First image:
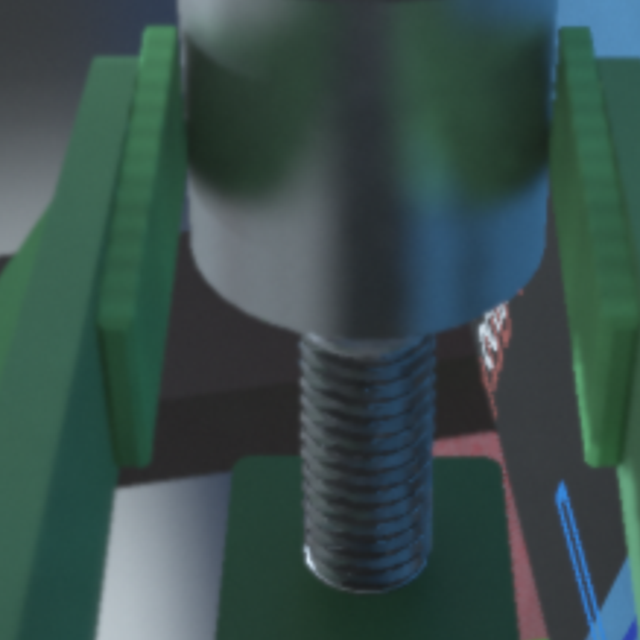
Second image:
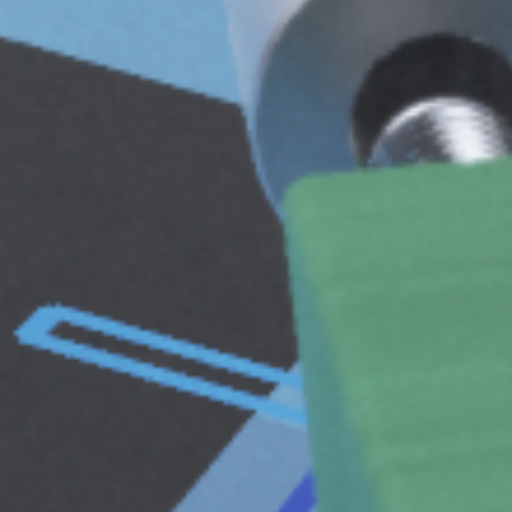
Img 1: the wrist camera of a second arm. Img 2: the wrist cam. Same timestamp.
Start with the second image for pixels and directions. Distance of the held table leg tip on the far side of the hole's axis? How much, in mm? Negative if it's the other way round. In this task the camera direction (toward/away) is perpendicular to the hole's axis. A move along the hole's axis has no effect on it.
0
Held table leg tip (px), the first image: [367, 310]
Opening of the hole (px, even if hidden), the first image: [368, 236]
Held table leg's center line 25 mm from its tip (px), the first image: [367, 572]
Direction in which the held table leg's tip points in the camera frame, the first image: [0.00, -0.89, -0.45]
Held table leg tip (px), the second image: [446, 170]
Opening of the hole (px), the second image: [443, 124]
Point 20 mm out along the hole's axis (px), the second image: [489, 267]
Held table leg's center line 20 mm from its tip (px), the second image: [494, 322]
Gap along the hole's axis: 7 mm
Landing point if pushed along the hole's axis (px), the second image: [432, 125]
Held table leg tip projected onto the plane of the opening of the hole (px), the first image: [367, 230]
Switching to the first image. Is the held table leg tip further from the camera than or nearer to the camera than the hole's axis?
Further
